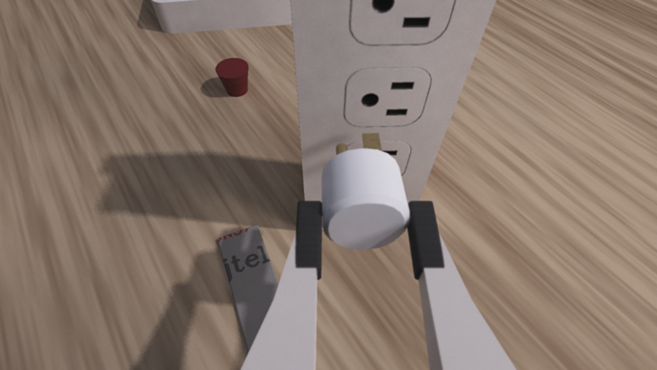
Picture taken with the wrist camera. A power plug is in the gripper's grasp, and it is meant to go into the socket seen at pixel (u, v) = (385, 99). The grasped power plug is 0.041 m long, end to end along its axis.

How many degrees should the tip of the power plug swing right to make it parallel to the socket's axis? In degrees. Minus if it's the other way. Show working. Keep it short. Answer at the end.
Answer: Tip at (356,146)
30 mm back along its center line: (363,203)
If it were straight, that would be at (363,210)
The difference has a component of 1.0 px right
At about 2.86 px/mm, that's 1.0 / 2.86 = 0.3 mm
Its tail end leans asin(0.3 / 30) = 1° that way, so its tip points left
=> 1

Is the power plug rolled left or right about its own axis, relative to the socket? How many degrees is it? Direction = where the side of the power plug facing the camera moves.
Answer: Left, 1°

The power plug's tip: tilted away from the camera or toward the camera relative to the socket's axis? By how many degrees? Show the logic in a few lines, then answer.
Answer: If it were straight, the power plug would be seen about 49° from end-on
It's seen about 41° from end-on
Its tail end leans 49 - 41 = 8° toward the camera, so its tip points away from the camera
=> Away, 8°

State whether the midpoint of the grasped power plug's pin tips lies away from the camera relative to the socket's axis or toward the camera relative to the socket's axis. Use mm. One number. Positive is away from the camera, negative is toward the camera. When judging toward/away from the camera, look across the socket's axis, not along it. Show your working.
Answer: Tip at (356,146), socket at (385,99)
Gap along the axis ≈ 6.2 mm
Pushed straight in, it lands at (355,135)
Its miss has a component of 29.7 px away from the camera
Scale that way ≈ 1.84 px/mm
Offset = 29.7 / 1.84 = 16.1 mm
=> 16.1
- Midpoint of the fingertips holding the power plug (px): (364,207)
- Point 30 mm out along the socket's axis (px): (398,162)
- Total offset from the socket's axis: 21.3 mm
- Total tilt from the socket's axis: 8°
